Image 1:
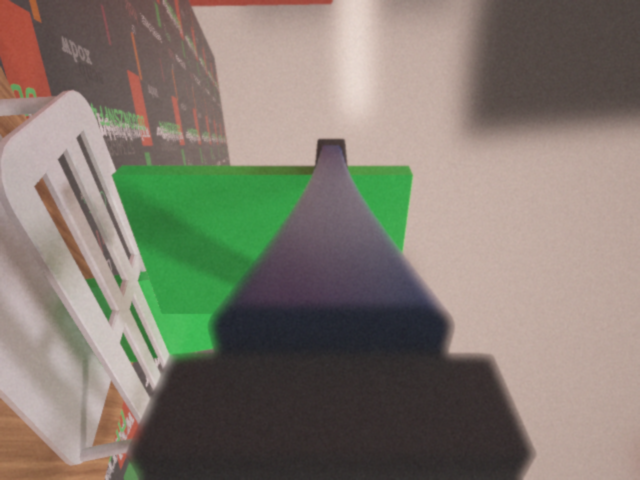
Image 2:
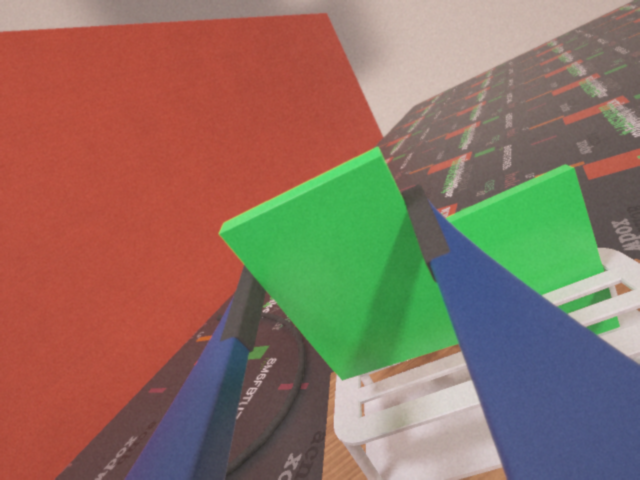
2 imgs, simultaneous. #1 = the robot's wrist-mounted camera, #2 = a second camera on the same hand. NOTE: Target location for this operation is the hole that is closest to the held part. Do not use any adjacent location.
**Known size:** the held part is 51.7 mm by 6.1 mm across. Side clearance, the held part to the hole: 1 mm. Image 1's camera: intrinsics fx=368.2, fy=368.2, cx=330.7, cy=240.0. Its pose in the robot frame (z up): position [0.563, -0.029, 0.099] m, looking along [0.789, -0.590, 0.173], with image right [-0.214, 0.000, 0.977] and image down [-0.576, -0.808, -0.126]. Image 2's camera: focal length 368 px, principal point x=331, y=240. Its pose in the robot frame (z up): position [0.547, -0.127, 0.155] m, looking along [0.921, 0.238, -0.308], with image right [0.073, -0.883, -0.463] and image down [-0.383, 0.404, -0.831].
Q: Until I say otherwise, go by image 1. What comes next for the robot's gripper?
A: Swing the held part's rear end 7° toward the top of the picture and 10° away from the viewer, pivoting on its tip. Roll it 3° anticlockwise, as seen from its rear end. Move the held part 1.4 mm toward the bottom of the picture. Then guide it straight in.
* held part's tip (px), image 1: x=143, y=247
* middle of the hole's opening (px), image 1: x=84, y=259
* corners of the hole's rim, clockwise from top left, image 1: x=48, y=172, x=118, y=310, x=112, y=328, x=35, y=187
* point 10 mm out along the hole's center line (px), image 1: x=120, y=255
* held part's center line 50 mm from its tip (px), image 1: x=304, y=247
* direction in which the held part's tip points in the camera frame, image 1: [-1.00, 0.00, 0.00]
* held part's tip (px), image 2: x=401, y=355
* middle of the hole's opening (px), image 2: x=420, y=387
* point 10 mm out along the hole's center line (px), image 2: x=410, y=369
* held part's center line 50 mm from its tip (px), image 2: x=343, y=266
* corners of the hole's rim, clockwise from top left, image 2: x=359, y=400, x=482, y=358, x=489, y=372, x=359, y=416
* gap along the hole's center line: 16.7 mm
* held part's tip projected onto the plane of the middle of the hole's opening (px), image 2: x=417, y=385
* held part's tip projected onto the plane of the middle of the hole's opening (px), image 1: x=84, y=254
